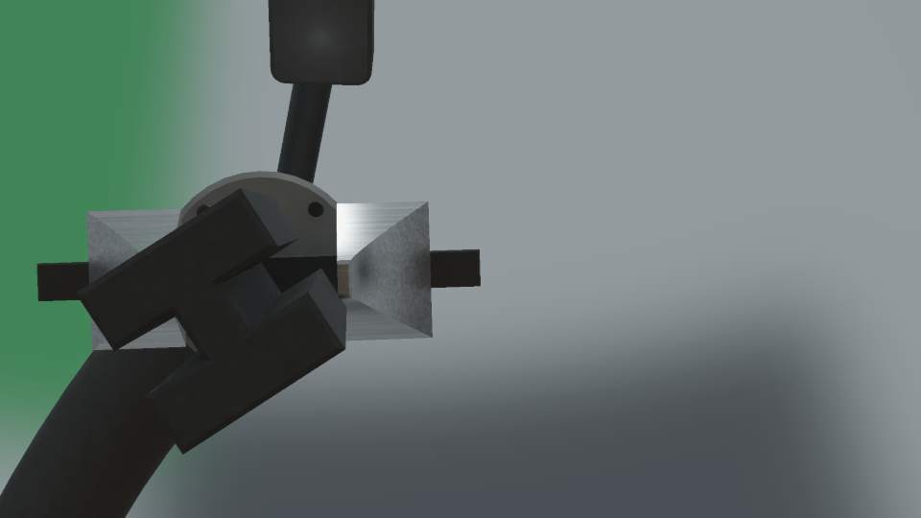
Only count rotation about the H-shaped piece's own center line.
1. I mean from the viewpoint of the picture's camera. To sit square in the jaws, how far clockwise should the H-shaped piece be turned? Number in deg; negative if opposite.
31
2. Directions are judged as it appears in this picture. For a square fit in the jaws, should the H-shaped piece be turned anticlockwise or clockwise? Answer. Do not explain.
clockwise
